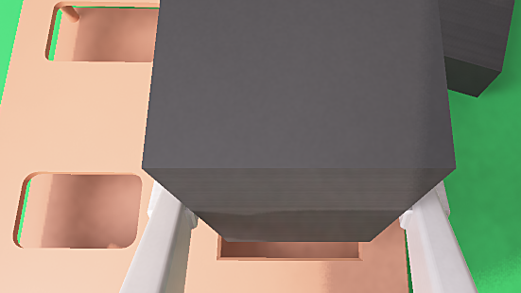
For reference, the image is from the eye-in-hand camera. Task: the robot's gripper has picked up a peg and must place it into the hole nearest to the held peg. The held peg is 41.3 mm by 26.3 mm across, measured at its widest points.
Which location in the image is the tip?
[298, 196]

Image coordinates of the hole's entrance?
[290, 210]

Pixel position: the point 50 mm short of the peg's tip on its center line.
[298, 147]

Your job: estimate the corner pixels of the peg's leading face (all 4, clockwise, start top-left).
[231, 154], [365, 154], [370, 241], [227, 241]

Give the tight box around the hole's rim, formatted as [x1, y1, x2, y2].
[219, 165, 360, 257]

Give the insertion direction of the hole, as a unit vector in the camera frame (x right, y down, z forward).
[-0.03, 0.34, 0.94]

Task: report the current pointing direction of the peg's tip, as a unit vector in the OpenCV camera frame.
[0.00, 0.34, 0.94]

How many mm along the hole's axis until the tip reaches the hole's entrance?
Hard to tell when looking along the axis: about 17 to 35 mm. A look from the side would settle it.

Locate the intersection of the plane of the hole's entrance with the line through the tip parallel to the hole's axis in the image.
[297, 209]

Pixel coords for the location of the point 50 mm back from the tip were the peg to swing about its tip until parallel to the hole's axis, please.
[305, 147]

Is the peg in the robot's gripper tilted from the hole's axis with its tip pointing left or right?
Right

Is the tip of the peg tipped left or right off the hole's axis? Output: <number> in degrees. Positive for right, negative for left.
2
